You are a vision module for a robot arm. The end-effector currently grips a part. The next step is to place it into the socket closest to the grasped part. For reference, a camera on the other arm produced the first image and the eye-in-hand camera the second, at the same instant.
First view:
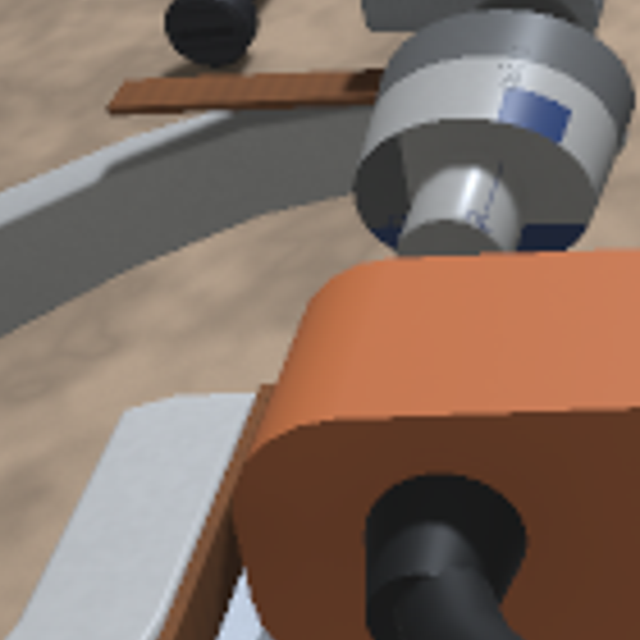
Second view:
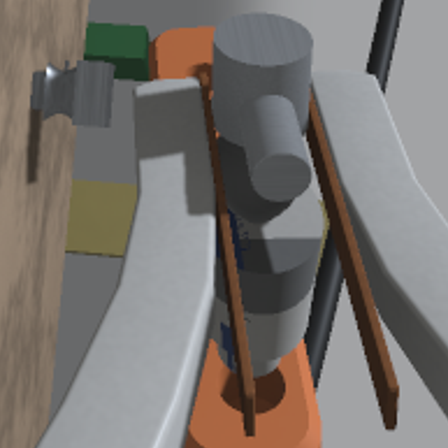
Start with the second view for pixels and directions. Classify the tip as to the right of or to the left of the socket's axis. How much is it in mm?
0 mm
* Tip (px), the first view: [451, 265]
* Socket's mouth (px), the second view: [251, 384]
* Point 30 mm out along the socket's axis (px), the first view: [552, 103]
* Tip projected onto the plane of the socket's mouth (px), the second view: [249, 414]
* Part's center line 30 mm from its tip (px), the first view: [529, 32]
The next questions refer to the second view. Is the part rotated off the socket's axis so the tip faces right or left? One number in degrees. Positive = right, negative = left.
-2
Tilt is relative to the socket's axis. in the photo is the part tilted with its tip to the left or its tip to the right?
left
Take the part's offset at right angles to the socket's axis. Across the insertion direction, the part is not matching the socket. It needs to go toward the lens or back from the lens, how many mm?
Back from the lens, 4 mm.
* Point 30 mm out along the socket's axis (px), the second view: [250, 196]
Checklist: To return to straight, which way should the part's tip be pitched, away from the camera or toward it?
The tip should be pitched 3° away from the camera.
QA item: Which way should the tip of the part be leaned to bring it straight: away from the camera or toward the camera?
The tip should be leaned 3° away from the camera.
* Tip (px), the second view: [249, 352]
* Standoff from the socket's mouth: 11 mm
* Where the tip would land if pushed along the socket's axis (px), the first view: [421, 365]
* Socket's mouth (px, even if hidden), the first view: [491, 352]
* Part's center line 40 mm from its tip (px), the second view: [261, 57]
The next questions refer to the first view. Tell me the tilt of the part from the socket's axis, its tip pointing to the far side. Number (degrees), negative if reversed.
3
